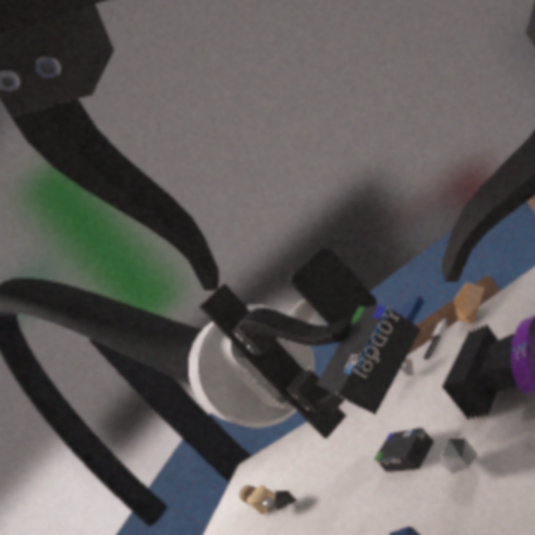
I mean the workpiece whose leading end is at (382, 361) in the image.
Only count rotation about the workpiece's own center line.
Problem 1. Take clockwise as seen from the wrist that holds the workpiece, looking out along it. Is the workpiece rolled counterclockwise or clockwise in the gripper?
Clockwise
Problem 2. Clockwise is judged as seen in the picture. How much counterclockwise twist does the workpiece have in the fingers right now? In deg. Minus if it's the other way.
17
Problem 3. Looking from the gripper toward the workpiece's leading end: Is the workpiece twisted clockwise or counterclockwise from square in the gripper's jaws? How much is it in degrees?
Clockwise, 17 degrees
